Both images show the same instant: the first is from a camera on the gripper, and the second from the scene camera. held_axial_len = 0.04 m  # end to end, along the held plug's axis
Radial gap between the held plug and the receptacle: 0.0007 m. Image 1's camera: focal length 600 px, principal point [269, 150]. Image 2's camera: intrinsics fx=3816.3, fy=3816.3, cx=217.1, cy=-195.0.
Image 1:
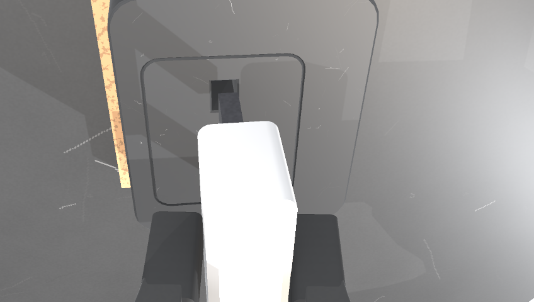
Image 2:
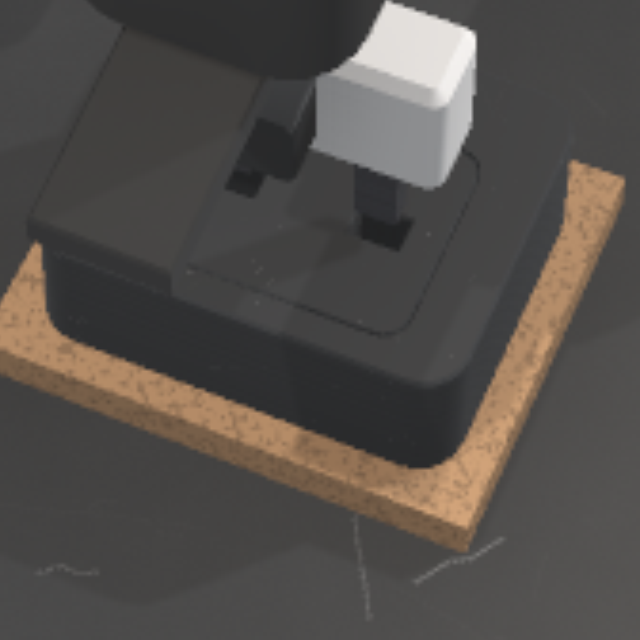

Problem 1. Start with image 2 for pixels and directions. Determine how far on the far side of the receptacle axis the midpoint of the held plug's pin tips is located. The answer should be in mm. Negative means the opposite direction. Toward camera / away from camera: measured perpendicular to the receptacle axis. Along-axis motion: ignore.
0.7
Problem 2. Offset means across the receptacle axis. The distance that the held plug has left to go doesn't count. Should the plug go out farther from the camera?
No
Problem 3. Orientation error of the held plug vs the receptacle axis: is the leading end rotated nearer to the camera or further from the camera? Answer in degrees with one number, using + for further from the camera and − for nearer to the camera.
0.0
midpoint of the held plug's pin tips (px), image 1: [228, 144]
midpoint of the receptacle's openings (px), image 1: [224, 136]
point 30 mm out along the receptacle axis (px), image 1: [238, 240]
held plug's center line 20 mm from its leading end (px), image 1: [238, 211]
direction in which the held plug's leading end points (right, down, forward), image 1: [-0.14, -0.66, 0.74]
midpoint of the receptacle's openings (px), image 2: [307, 199]
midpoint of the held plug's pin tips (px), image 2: [306, 183]
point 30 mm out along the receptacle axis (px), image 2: [309, 75]
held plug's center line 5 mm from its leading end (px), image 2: [307, 163]
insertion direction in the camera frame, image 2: [0.01, 0.64, 0.77]
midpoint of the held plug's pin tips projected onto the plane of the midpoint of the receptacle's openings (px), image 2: [306, 195]
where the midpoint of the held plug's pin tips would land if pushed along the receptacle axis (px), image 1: [227, 135]
